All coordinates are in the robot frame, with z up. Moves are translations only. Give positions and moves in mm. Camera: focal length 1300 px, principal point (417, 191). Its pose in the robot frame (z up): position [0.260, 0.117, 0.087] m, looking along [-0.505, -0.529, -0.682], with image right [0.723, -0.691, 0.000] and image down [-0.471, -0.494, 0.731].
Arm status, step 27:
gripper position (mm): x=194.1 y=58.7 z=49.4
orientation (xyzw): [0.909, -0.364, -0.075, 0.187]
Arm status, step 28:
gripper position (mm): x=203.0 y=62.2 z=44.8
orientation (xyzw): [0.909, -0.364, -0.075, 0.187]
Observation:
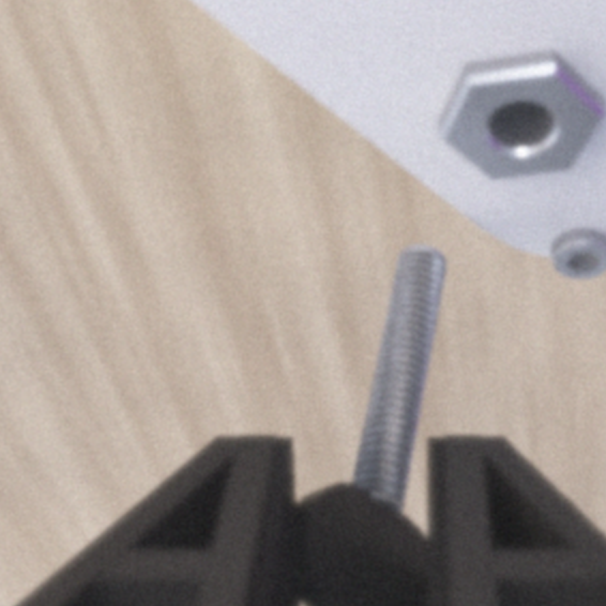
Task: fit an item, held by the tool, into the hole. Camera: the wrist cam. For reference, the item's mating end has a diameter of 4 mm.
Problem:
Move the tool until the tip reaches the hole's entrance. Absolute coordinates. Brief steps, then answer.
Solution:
Now at x=203.0 y=62.2 z=44.8
Move by x=14.7 y=5.3 z=-0.4
x: 203.0 + 14.7 = 217.7
y: 62.2 + 5.3 = 67.5
z: 44.8 - 0.4 = 44.4
Final answer: x=217.7 y=67.5 z=44.4

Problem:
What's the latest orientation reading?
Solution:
[0.909, -0.364, -0.075, 0.187]
